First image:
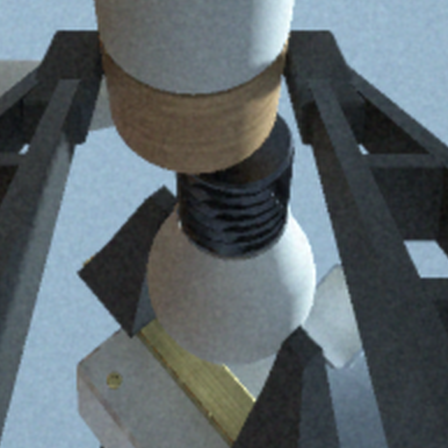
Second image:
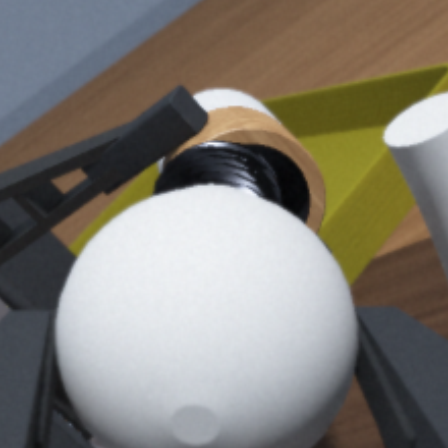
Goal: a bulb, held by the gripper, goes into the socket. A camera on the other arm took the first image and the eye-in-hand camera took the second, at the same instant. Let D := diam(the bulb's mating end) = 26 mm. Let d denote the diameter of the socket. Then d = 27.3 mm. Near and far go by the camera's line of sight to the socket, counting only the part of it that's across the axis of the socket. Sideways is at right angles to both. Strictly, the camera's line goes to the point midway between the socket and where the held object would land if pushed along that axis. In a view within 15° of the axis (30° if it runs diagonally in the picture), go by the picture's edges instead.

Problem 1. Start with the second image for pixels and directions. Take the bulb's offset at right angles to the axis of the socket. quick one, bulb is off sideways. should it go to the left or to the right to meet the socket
to the right

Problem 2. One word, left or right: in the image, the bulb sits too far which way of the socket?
left

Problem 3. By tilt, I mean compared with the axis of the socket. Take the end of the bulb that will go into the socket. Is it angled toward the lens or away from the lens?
Toward the lens

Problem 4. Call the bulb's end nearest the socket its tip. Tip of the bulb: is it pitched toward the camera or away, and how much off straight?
Toward, 2°

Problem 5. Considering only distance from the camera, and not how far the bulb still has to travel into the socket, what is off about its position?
It is too close to the camera

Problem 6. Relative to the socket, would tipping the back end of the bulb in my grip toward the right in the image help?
Yes

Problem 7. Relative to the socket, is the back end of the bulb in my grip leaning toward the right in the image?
No

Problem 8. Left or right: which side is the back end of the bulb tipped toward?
Left
